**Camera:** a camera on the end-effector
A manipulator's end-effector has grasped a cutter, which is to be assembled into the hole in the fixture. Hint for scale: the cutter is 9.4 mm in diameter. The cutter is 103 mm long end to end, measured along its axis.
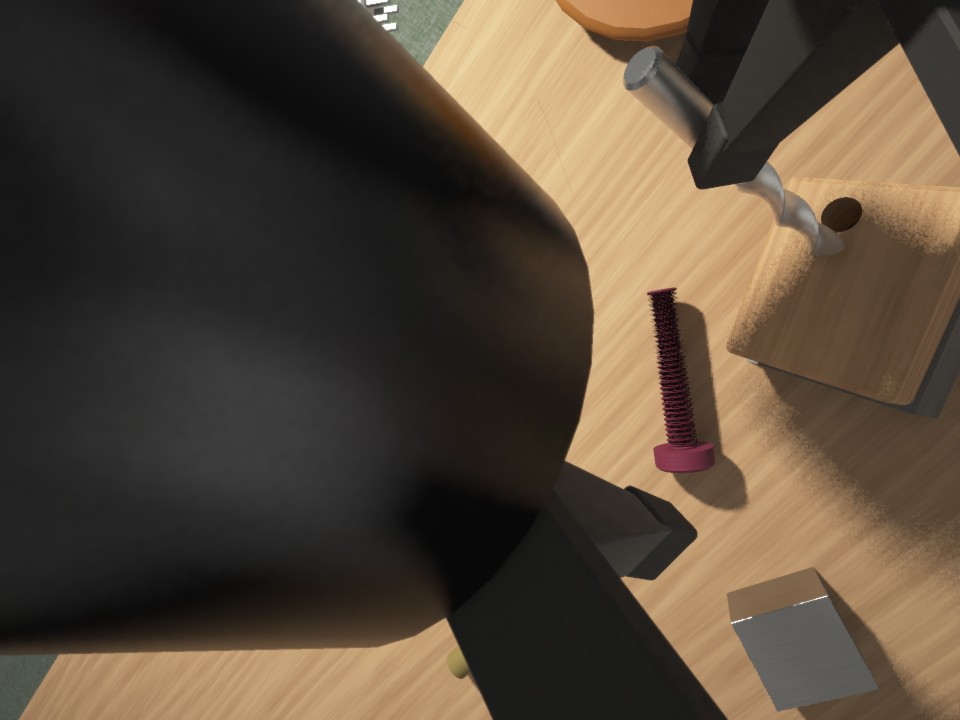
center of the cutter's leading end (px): (828, 249)
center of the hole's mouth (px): (841, 214)
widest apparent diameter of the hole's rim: 43 px
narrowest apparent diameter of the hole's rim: 33 px
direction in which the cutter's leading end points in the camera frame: [0.76, 0.24, 0.60]
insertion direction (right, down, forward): [0.74, 0.09, 0.66]
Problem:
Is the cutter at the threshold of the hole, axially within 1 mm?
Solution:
yes
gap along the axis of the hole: 1 mm
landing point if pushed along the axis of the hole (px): (828, 250)
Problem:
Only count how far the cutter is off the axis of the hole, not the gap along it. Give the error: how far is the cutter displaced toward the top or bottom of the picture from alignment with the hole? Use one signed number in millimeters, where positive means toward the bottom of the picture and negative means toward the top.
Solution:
+11 mm
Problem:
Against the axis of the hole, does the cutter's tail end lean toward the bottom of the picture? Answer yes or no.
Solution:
no
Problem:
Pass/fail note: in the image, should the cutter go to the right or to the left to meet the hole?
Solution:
To the right
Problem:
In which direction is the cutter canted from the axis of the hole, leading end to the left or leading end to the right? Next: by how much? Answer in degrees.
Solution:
right, 2.9°
